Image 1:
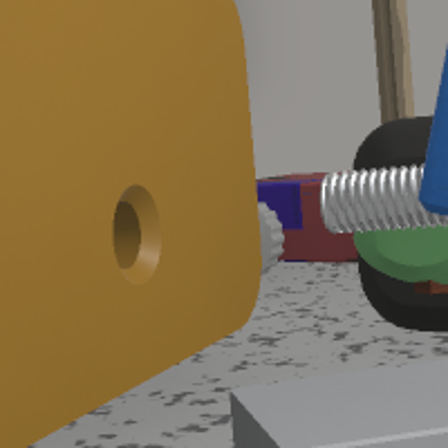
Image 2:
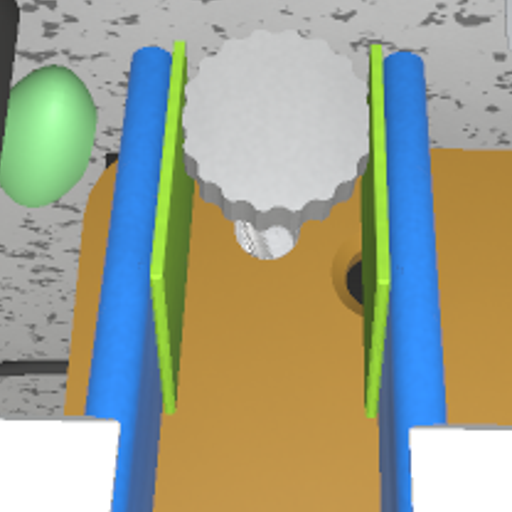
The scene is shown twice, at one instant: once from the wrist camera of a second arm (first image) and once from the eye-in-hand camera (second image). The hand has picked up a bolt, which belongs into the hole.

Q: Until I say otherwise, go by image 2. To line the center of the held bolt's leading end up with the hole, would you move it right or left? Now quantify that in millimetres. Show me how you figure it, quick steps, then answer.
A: Tip at (267, 228), hole at (377, 273)
Gap along the axis ≈ 20.0 mm
Pushed straight in, it lands at (267, 281)
Its miss has a component of 108.6 px left
Scale that way ≈ 7.64 px/mm
Offset = 108.6 / 7.64 = 14.2 mm
So: Right, 14.2 mm
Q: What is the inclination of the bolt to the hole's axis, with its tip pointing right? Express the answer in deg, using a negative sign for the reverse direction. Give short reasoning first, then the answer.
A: Tip at (267, 228)
30 mm back along its center line: (275, 133)
If it were straight, that would be at (267, 125)
The difference has a component of 9.3 px right
At about 9.93 px/mm, that's 9.3 / 9.93 = 0.9 mm
Its back end leans asin(0.9 / 30) = 2° that way, so its tip points left
So: -2
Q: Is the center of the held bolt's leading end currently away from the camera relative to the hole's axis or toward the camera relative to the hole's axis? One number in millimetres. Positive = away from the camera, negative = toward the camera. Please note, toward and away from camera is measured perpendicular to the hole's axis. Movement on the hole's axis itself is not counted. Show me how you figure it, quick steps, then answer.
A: Image 2: tip at (267, 228), hole at (377, 273)
Image 1: tip at (329, 203), hole at (138, 234)
Let g be the gap along the axis, d the offset away from image 2's camera, and s the offset to the right in image 2
s ≈ -14.2 mm
In image 2 it looks 2.2 mm out along the axis: 0.32 g + 0.94 d + 0.11 s = 2.2
In image 1 it looks 24.4 mm out along the axis: 0.88 g + 0.01 d - 0.48 s = 24.4
Solving: g = 20.0 mm, d = -2.8 mm
So: -2.8
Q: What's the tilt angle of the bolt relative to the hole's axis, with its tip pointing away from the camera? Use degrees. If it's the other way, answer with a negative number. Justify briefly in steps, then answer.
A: Tip at (267, 228)
30 mm back along its center line: (275, 133)
If it were straight, that would be at (267, 125)
The difference has a component of 7.5 px toward the camera
At about 9.24 px/mm, that's 7.5 / 9.24 = 0.8 mm
Its back end leans asin(0.8 / 30) = 2° that way, so its tip points away from the camera
So: 2
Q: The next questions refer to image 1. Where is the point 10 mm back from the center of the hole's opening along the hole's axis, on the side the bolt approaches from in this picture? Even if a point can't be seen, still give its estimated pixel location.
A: (212, 231)
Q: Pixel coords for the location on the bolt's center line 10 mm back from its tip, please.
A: (406, 197)
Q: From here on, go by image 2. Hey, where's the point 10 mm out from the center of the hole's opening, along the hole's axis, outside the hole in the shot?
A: (383, 247)
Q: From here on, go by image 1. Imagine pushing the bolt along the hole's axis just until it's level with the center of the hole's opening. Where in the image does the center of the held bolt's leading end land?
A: (188, 210)
